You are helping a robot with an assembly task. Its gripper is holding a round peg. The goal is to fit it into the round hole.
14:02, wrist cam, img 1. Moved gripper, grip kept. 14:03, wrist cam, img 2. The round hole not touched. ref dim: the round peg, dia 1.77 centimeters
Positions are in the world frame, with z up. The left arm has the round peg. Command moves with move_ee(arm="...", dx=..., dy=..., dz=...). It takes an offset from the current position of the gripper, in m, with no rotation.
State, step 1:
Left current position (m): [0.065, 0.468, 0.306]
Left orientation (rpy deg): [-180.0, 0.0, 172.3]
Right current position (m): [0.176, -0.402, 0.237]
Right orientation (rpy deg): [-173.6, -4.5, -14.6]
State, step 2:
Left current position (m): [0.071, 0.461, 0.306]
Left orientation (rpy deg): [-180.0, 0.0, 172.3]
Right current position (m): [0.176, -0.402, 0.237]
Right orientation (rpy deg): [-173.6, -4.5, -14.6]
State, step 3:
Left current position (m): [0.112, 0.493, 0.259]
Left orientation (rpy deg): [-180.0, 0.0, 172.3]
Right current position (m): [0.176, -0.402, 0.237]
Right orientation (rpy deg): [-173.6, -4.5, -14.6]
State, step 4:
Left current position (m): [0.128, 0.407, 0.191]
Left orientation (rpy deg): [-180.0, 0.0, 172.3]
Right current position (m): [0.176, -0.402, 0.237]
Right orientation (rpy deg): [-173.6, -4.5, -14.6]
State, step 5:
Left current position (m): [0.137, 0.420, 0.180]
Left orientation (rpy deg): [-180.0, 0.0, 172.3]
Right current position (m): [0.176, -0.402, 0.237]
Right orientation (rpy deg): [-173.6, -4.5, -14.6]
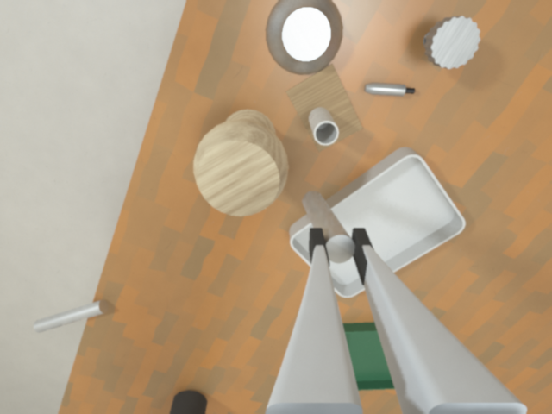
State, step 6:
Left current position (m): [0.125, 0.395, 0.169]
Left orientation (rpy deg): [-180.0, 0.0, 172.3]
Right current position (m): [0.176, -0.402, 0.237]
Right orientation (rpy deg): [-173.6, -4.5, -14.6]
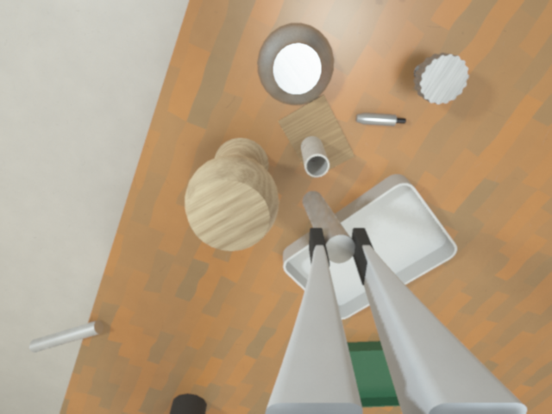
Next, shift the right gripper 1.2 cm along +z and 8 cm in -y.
move_ee(arm="right", dx=0.000, dy=-0.080, dz=0.012)
